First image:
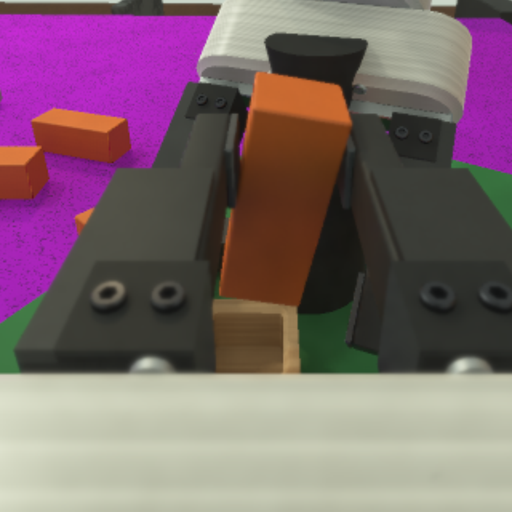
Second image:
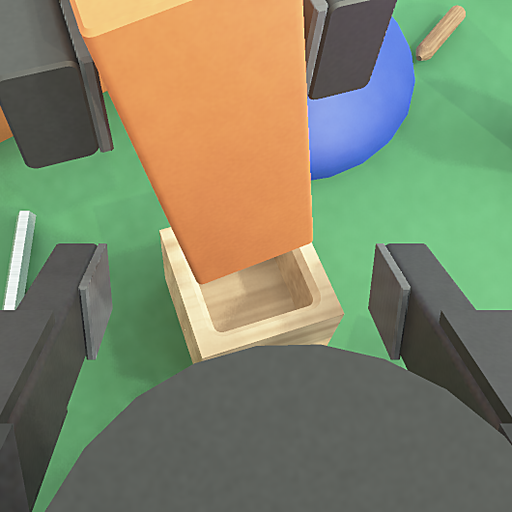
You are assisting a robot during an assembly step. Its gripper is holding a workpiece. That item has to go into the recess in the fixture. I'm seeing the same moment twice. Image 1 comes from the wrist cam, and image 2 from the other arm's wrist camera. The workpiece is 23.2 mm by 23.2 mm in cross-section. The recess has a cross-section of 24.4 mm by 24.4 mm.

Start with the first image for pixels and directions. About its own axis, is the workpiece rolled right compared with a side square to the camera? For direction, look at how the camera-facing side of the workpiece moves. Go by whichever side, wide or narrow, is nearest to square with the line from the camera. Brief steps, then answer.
Across its tip, its midline runs from (223, 268) to (295, 278)
Square to the camera, that would run from (224, 264) to (295, 281)
So it's rolled about 8° right
Final answer: Yes
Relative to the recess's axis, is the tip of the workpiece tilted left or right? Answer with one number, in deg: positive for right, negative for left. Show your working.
Tip at (260, 273)
50 mm back along its center line: (293, 129)
If it were straight, that would be at (258, 123)
The difference has a component of 34.5 px right
At about 3.88 px/mm, that's 34.5 / 3.88 = 8.9 mm
Its back end leans asin(8.9 / 50) = 10° that way, so its tip points left
Final answer: -10
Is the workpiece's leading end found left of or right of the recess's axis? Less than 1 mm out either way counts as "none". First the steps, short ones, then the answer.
Tip at (260, 273), recess at (246, 338)
Gap along the axis ≈ 27.1 mm
Pushed straight in, it lands at (260, 337)
Its miss has a component of 14.8 px right
Scale that way ≈ 3.07 px/mm
Offset = 14.8 / 3.07 = 4.8 mm
Final answer: Right
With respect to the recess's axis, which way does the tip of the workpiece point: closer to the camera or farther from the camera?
Farther
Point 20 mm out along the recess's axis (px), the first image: (244, 291)
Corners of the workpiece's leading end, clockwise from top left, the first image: (227, 243), (294, 253), (297, 306), (220, 296)
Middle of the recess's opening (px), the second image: (249, 270)
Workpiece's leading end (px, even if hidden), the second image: (236, 216)
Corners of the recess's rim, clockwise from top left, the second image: (184, 241), (278, 215), (316, 301), (216, 332)
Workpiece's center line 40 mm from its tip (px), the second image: (196, 65)
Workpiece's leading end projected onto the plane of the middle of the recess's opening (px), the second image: (230, 277)
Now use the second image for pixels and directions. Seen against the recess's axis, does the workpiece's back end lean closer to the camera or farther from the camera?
Closer
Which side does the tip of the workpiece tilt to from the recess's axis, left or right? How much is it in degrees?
Right, 10°
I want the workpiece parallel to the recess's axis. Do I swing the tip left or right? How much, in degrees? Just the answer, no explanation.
Left, 10°
